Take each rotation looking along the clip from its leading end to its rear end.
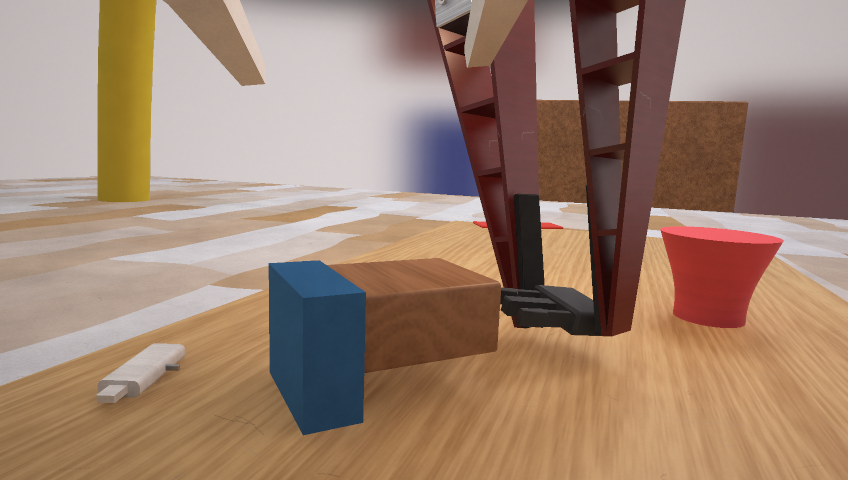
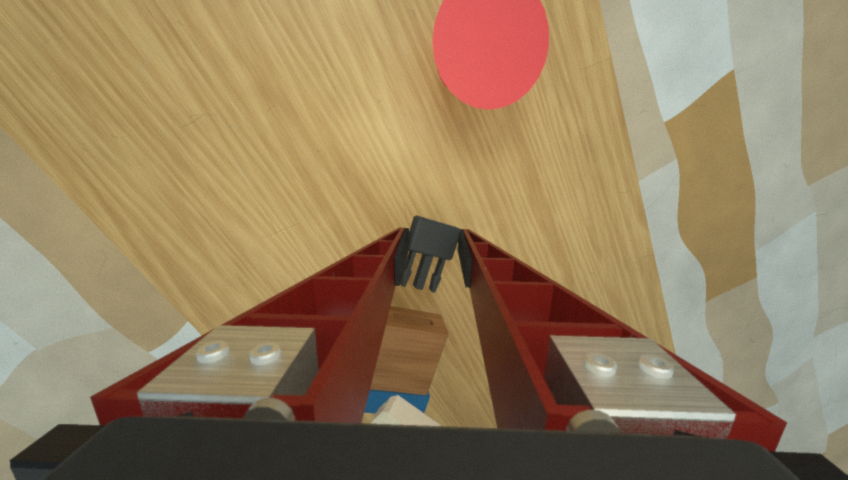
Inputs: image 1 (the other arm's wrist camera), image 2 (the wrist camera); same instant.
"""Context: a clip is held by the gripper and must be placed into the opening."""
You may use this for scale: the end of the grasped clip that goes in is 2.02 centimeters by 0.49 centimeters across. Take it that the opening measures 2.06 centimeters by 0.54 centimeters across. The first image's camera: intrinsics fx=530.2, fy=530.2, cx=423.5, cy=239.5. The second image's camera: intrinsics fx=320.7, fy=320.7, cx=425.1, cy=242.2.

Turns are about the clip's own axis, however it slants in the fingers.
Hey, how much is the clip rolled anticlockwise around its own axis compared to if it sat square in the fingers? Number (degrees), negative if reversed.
-22
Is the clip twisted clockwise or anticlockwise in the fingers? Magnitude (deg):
22 deg clockwise
